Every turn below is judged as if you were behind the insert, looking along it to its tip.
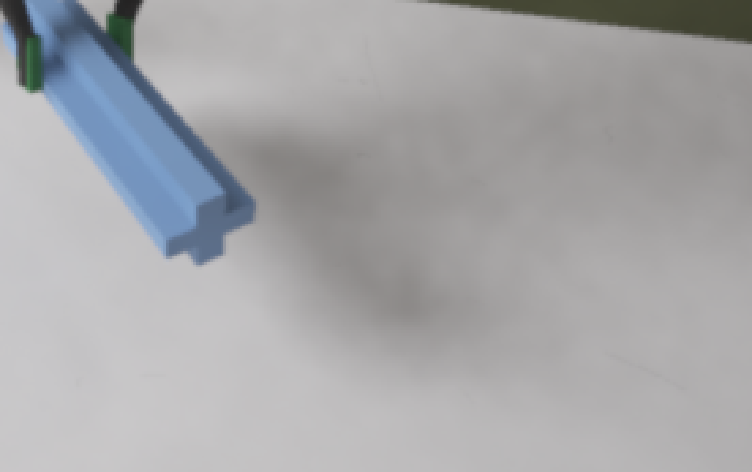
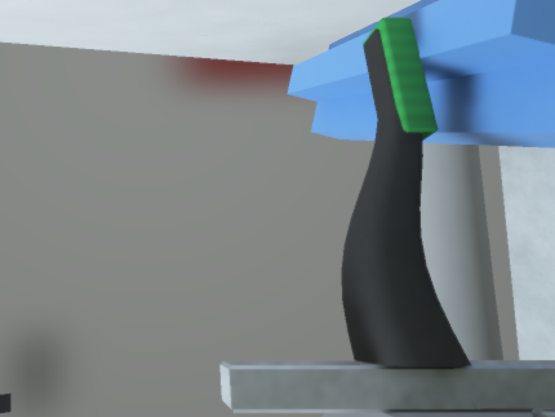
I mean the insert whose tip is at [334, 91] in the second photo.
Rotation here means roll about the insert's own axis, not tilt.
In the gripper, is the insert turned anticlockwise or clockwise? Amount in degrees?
clockwise, 15 degrees
